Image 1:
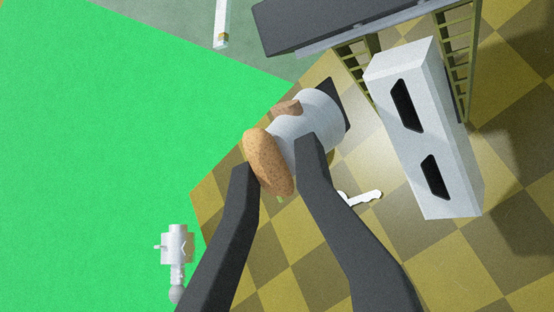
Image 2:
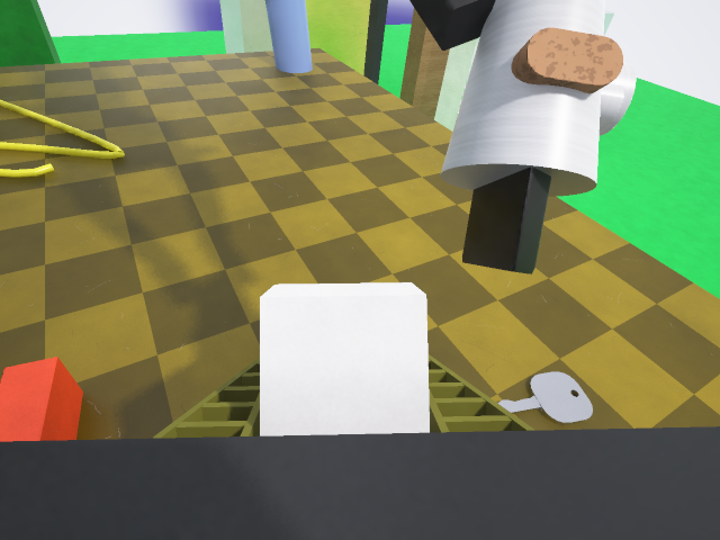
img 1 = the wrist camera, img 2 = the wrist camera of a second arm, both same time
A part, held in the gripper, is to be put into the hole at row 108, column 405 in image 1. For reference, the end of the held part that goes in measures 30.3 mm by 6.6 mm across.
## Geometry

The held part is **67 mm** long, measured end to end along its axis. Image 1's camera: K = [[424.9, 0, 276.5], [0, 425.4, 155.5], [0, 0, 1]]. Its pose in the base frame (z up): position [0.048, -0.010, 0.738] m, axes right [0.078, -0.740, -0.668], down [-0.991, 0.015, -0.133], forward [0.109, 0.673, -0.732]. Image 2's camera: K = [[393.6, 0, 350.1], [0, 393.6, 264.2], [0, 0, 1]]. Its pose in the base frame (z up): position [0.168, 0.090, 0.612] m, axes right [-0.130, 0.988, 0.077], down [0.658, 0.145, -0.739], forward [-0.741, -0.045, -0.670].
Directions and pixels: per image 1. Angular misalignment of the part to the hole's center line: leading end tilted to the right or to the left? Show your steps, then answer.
Leading end at (336, 102)
50 mm back along its center line: (282, 151)
If it were straight, that would be at (302, 160)
The difference has a component of 22.1 px to the left
At about 2.22 px/mm, that's 22.1 / 2.22 = 10.0 mm
Its tail end leans asin(10.0 / 50) = 12° that way, so its leading end points to the right
So: right
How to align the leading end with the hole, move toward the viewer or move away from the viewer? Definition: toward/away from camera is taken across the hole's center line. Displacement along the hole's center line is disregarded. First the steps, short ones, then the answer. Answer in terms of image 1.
Image 1: leading end at (336, 102), hole at (405, 108)
Image 2: leading end at (496, 268), hole at (345, 284)
Let g be the gap along the axis, d the offset away from image 1's camera, and s the offset to the right in image 1
s ≈ -32.6 mm
In image 1 it looks 8.2 mm out along the axis: 0.54 g + 0.83 d + 0.11 s = 8.2
In image 2 it looks 2.9 mm out along the axis: 1.0 g - 0.01 d - 0.01 s = 2.9
Solving: g = 2.7 mm, d = 12.4 mm
So: toward
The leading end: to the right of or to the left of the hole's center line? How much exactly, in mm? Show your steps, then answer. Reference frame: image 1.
Leading end at (336, 102), hole at (405, 108)
Gap along the axis ≈ 2.8 mm
Pushed straight in, it lands at (338, 100)
Its miss has a component of 64.1 px to the left
Scale that way ≈ 1.96 px/mm
Offset = 64.1 / 1.96 = 32.7 mm
So: left, 32.7 mm
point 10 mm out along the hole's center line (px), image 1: (401, 118)
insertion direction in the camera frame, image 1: [0.40, -0.60, 0.69]
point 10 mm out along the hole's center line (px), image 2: (344, 243)
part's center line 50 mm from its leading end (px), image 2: (538, 28)
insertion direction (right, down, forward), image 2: [0.01, 1.00, -0.06]
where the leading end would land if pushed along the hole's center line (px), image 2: (497, 281)
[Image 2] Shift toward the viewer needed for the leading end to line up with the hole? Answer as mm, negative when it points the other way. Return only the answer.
-7.6
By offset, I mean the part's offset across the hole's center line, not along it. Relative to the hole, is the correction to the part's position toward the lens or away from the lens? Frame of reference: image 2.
Away from the lens
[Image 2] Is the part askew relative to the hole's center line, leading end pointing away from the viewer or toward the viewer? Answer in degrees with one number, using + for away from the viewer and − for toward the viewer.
5
